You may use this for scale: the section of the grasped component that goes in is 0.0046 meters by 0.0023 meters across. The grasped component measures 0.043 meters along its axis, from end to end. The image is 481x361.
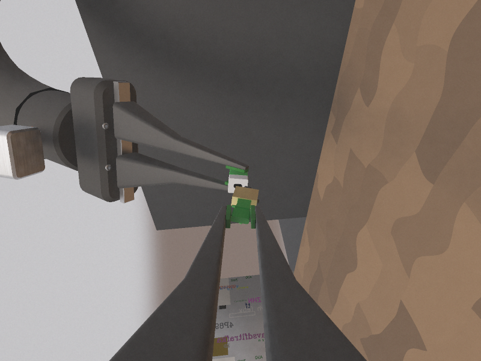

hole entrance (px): (237, 186)
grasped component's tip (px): (247, 188)
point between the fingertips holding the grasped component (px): (240, 209)
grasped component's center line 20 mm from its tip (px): (244, 201)
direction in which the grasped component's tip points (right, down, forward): [0.11, -0.33, 0.94]
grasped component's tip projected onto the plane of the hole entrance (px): (247, 185)
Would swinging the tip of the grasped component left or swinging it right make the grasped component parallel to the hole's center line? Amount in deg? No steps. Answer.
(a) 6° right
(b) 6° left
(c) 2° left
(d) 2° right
b
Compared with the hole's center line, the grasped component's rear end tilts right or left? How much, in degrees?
6° left
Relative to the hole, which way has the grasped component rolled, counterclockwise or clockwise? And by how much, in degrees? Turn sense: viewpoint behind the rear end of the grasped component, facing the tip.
Hard to tell from this view: somewhere between 10° clockwise and 23° counterclockwise. A closer look or another angle would help.
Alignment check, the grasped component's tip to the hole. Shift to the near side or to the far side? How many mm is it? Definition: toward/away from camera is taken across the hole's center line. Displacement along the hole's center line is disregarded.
0.7 mm to the far side
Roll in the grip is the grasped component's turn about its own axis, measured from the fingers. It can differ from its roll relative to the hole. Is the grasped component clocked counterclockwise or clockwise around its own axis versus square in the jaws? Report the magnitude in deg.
Hard to tell from this view: somewhere between 25° clockwise and 8° counterclockwise. A closer look or another angle would help.
